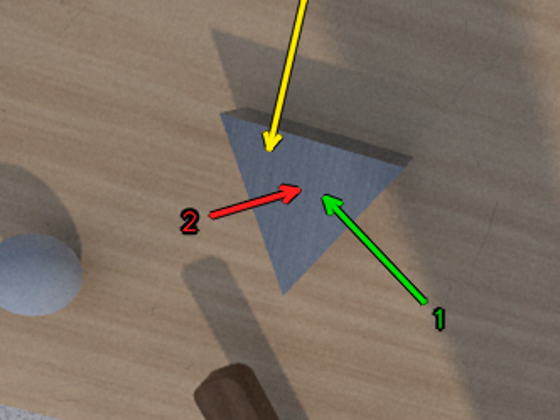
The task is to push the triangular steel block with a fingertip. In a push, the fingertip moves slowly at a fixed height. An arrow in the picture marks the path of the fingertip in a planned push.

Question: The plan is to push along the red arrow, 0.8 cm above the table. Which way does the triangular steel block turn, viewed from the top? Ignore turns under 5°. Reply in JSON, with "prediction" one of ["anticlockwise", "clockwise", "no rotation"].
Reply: {"prediction": "no rotation"}

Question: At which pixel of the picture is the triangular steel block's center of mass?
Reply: (312, 188)

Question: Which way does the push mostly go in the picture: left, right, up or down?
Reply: right

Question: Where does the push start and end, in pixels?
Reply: From (212, 215) to (296, 190)
